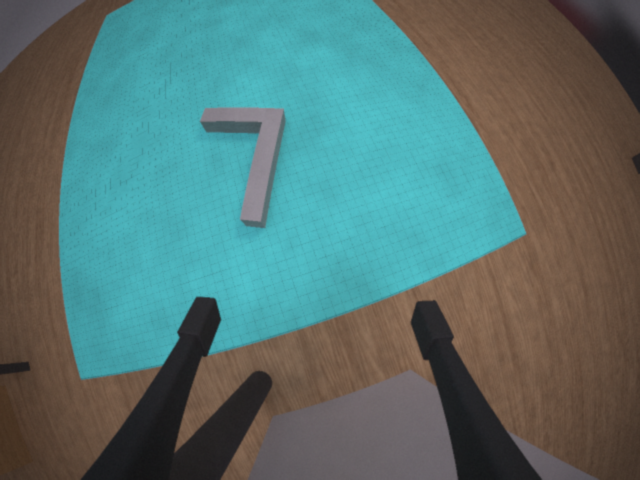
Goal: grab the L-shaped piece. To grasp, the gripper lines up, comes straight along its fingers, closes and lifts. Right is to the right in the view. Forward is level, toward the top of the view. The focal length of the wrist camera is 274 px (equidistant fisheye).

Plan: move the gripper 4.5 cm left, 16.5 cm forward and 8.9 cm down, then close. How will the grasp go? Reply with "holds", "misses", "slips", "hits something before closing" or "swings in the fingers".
misses

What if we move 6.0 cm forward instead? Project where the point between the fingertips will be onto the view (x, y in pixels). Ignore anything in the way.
(316, 177)

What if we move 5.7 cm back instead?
(316, 439)

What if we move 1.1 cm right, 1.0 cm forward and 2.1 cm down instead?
(338, 291)

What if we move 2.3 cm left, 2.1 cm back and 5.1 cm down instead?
(277, 344)
